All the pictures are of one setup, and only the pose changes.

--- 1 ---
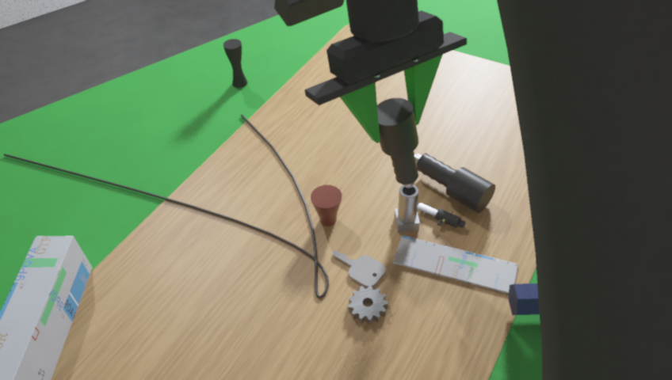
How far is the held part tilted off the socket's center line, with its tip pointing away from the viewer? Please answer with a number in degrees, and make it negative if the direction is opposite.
3.4
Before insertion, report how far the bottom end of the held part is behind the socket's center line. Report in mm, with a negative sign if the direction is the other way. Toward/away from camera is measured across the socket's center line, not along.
-0.2
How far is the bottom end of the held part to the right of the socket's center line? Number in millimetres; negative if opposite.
-0.3
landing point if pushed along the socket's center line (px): [408, 190]
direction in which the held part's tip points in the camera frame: [0.24, 0.65, 0.73]
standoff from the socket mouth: 7.0 mm

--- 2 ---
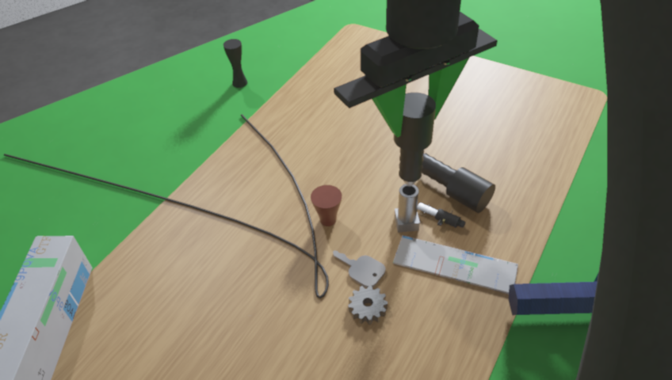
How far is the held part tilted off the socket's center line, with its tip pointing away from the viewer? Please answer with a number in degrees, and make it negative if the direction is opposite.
0.0
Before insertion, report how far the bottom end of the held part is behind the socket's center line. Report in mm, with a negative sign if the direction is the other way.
0.0
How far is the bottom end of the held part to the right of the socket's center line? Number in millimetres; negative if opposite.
0.0
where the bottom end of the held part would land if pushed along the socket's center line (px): [408, 190]
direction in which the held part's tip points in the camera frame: [0.04, 0.69, 0.72]
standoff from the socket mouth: 8.6 mm

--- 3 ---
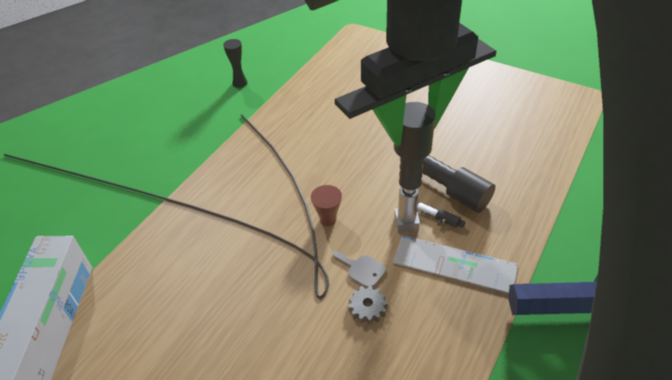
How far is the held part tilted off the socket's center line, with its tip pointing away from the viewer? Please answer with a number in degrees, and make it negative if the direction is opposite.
0.0
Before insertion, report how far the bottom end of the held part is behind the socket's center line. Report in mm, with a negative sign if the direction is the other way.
-2.3
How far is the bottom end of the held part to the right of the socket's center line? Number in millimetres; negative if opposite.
0.4
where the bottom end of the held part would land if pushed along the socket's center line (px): [409, 192]
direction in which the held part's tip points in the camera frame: [0.04, 0.69, 0.72]
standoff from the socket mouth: 1.1 mm

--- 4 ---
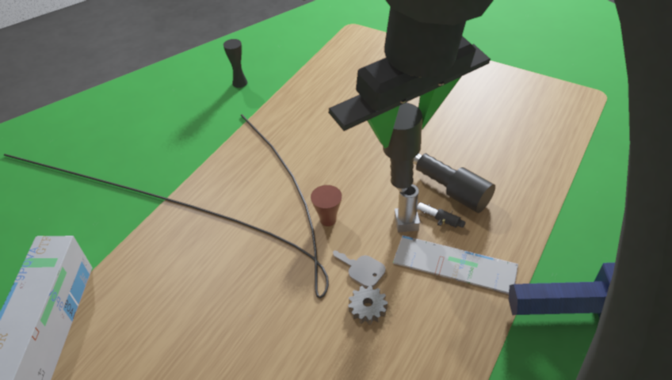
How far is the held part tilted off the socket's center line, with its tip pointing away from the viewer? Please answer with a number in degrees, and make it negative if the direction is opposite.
2.7
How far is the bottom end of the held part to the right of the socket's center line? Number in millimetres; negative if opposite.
-6.2
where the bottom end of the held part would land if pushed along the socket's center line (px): [401, 190]
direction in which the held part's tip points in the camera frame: [0.09, 0.65, 0.75]
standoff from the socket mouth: 1.4 mm

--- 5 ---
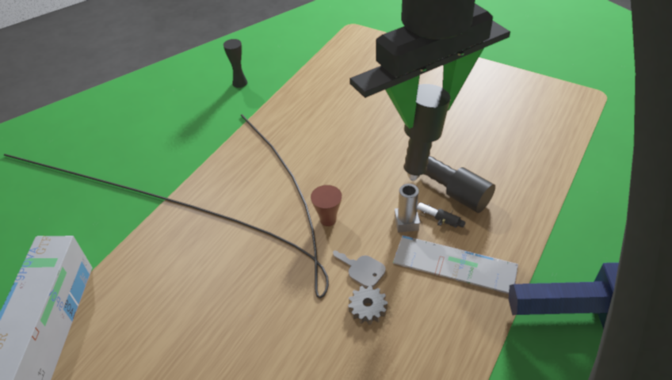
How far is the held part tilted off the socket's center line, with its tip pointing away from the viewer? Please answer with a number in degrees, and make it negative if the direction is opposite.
-4.1
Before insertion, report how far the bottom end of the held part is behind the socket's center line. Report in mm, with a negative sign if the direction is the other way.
4.2
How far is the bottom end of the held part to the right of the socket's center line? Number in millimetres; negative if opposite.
2.5
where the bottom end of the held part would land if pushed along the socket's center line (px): [412, 187]
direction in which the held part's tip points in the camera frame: [-0.06, 0.73, 0.68]
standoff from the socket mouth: 11.0 mm

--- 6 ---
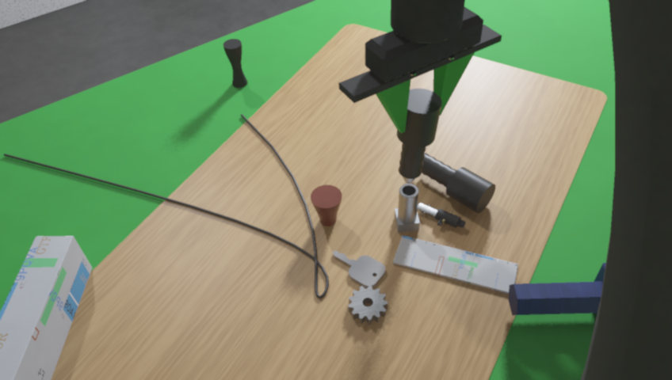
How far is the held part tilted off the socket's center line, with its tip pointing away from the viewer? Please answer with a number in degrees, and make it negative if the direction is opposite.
-1.0
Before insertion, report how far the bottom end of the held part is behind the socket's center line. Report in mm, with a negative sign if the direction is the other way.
1.7
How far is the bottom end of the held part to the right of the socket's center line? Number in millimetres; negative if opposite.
-1.2
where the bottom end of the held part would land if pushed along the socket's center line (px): [407, 188]
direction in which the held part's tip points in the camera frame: [-0.02, 0.69, 0.72]
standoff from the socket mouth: 10.5 mm

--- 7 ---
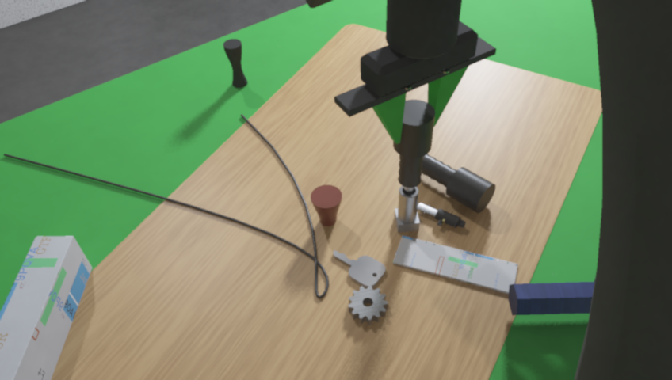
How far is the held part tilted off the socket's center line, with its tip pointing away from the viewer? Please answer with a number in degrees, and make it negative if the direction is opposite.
0.3
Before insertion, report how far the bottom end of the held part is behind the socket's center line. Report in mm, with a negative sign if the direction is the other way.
-0.1
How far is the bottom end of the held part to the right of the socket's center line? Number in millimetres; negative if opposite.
-0.2
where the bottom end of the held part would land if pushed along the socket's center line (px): [408, 190]
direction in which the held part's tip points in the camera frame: [0.04, 0.68, 0.73]
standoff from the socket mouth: 1.8 mm

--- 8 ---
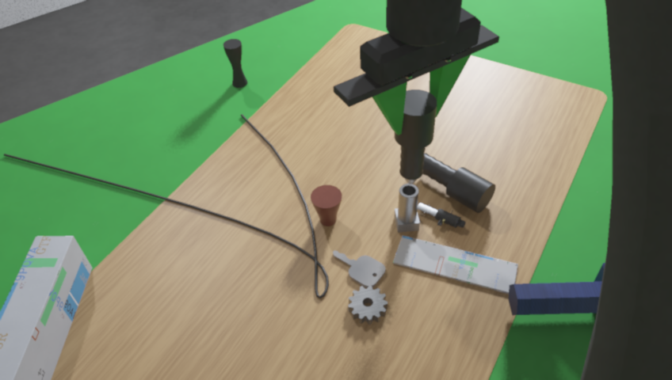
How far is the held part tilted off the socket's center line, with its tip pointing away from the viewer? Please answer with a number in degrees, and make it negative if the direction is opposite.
0.8
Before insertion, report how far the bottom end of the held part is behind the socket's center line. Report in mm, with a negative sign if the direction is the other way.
-1.9
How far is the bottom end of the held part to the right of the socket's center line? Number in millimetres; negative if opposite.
0.8
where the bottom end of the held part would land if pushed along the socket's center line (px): [409, 192]
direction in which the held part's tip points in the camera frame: [0.05, 0.68, 0.73]
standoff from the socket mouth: 13.5 mm
